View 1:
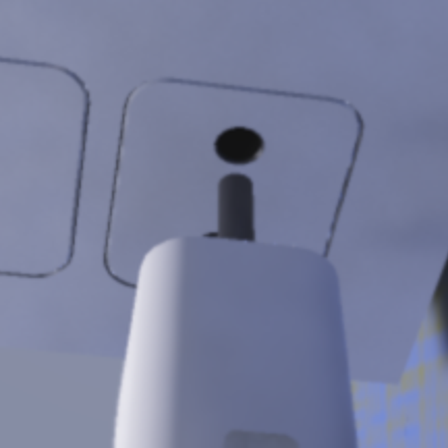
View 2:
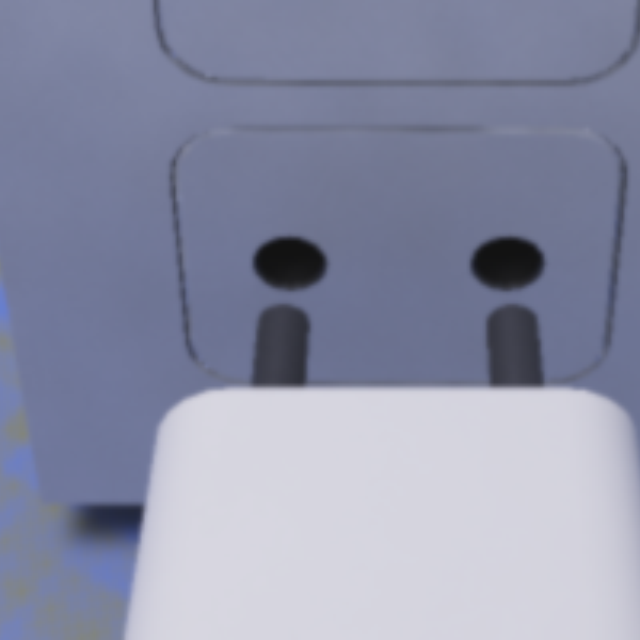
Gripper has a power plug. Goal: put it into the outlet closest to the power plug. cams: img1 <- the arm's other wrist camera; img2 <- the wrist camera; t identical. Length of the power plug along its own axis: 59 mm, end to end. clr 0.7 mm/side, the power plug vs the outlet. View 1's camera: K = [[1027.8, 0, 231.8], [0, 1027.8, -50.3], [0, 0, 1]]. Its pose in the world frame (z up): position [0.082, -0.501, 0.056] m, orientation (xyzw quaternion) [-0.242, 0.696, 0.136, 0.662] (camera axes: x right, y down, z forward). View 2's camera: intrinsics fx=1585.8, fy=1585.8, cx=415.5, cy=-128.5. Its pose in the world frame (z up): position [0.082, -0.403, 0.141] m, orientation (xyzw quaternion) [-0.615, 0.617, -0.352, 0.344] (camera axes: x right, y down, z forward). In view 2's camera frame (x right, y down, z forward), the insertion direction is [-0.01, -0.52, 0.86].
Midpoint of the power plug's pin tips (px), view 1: (224, 237)
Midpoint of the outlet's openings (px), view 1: (227, 199)
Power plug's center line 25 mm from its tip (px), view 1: (223, 412)
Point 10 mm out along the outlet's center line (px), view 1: (228, 256)
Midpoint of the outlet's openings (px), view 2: (398, 263)
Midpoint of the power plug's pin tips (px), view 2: (398, 318)
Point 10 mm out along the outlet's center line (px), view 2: (398, 352)
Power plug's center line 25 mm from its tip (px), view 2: (397, 588)
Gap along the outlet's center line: 6.8 mm
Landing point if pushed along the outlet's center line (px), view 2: (398, 259)
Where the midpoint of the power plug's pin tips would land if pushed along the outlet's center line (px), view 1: (224, 199)
